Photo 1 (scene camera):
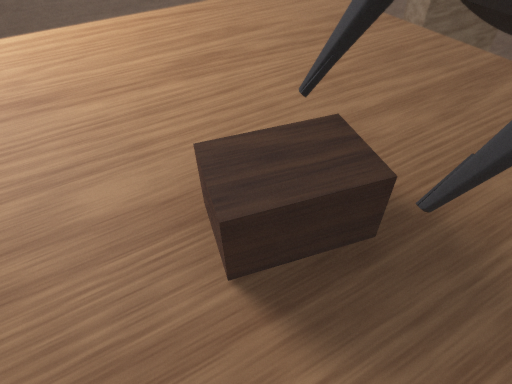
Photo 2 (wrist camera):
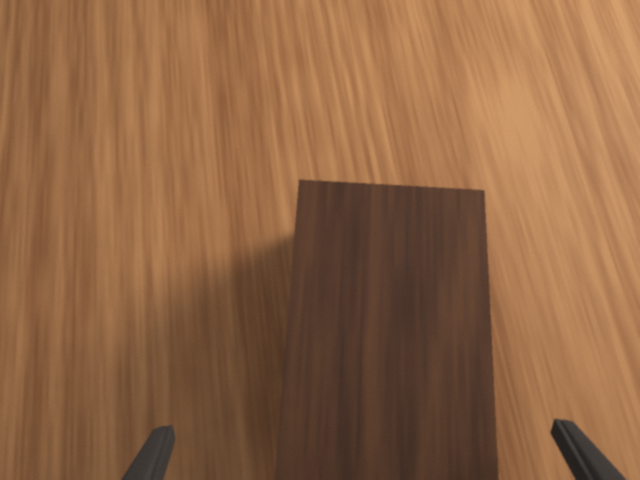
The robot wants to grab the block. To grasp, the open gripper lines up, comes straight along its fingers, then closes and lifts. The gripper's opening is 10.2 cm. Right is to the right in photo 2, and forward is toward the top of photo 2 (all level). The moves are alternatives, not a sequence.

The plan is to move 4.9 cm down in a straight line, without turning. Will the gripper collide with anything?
No.

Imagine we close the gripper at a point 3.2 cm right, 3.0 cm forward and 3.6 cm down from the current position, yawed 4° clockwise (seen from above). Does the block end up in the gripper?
No

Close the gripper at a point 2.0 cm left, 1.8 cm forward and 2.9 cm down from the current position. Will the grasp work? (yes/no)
no
